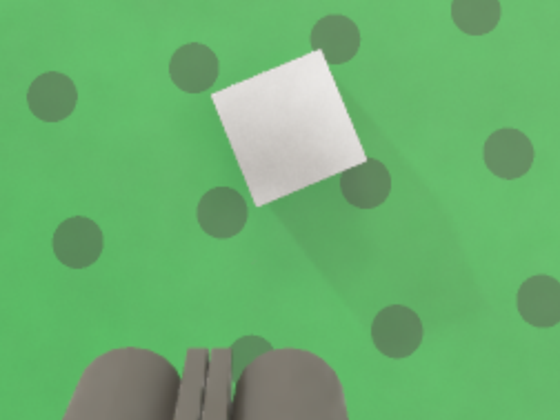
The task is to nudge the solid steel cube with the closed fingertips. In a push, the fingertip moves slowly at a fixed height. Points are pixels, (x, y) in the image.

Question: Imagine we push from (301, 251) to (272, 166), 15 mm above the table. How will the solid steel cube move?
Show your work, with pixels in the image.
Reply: In the image, it goes mostly up.
The center of mass is at (287, 124).
The push's line passes left of the center of mass.
Pushing up, left of the center of mass, turns it clockwise.
Answer: It slides, and turns clockwise by about 25° (seen from above).
